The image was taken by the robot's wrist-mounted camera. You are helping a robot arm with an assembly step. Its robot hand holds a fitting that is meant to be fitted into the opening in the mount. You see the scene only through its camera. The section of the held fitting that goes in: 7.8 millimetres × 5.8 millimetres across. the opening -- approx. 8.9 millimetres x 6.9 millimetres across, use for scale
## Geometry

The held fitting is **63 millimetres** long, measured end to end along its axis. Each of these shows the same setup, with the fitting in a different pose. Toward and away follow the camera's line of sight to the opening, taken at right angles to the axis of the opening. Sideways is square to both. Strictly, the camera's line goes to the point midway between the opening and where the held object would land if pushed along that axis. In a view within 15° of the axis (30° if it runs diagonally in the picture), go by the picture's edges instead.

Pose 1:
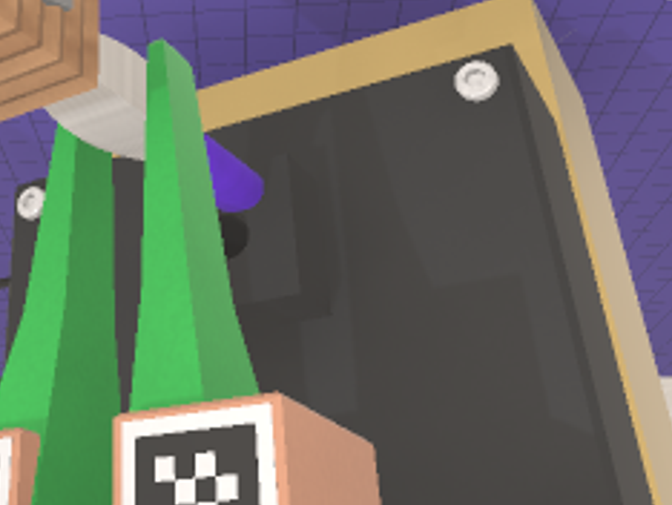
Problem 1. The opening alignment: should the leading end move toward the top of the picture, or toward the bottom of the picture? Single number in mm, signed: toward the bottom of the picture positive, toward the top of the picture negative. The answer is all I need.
6.9

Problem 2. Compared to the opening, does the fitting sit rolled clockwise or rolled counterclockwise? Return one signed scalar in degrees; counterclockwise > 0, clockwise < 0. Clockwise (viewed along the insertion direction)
0

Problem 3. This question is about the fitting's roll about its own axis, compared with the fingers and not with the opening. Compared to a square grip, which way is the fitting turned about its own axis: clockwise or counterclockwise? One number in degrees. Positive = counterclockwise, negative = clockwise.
0

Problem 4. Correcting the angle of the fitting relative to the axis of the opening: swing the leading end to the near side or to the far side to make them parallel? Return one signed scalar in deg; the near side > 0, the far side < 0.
-1

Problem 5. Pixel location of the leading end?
(240, 192)

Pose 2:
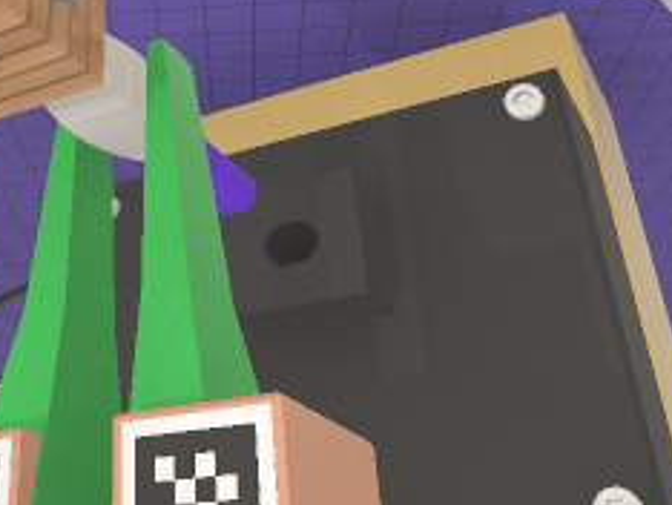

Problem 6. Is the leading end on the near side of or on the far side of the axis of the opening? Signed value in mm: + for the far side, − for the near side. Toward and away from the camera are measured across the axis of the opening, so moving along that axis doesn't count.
0.0

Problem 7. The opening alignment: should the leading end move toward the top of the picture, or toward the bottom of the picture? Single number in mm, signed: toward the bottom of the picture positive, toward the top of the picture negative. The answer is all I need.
0.0

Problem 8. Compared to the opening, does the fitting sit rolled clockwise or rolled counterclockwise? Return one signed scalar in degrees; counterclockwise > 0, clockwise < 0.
0

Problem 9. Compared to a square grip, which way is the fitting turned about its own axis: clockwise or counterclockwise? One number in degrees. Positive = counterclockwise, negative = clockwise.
0

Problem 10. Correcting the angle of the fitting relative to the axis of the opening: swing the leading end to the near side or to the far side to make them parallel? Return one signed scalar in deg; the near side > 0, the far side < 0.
0

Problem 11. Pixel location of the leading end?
(233, 196)
